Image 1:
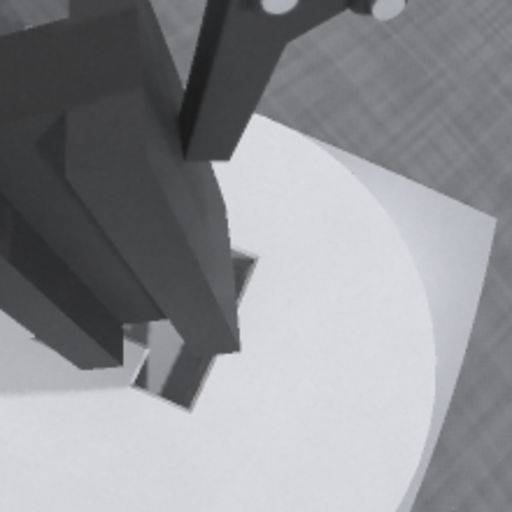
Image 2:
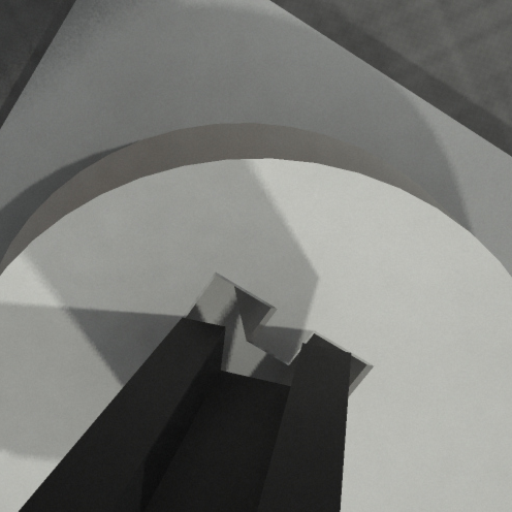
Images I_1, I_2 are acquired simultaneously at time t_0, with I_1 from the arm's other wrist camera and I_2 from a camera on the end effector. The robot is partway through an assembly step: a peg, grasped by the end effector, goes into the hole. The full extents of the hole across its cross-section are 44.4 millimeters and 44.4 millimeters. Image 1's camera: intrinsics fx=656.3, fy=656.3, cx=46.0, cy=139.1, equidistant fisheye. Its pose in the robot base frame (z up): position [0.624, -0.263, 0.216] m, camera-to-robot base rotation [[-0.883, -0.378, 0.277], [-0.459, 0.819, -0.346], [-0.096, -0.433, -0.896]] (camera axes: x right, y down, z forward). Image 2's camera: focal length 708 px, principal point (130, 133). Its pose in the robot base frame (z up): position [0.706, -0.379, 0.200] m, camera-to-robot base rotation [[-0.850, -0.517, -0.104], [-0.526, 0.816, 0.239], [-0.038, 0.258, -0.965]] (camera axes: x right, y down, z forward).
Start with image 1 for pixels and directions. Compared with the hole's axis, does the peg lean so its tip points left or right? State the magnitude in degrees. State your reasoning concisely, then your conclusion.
Tip at (156, 287)
50 mm back along its center line: (89, 189)
If it were straight, that would be at (173, 224)
The difference has a component of 81.9 px left
At about 5.51 px/mm, that's 81.9 / 5.51 = 14.9 mm
Its back end leans asin(14.9 / 50) = 17° that way, so its tip points right
Answer: 17° right
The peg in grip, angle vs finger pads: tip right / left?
Right
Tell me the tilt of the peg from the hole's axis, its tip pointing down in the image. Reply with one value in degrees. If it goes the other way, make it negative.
10
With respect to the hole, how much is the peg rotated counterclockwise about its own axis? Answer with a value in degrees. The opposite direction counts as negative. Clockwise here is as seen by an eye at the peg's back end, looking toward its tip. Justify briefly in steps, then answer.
Across its tip, its midline runs from (82, 297) to (233, 275)
Matched to the hole, that would run from (90, 264) to (228, 311)
So it's rolled about 28° counterclockwise
Answer: 28
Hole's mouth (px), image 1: (147, 298)
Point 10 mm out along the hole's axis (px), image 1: (149, 290)
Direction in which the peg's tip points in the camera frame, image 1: [0.39, 0.55, 0.74]
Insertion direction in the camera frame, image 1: [0.10, 0.43, 0.90]
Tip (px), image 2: (253, 415)
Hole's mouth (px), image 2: (241, 389)
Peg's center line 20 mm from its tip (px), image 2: (239, 456)
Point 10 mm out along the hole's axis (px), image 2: (246, 415)
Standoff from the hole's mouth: 10.4 mm
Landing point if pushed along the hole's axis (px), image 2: (248, 388)
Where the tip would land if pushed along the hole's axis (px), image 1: (153, 295)
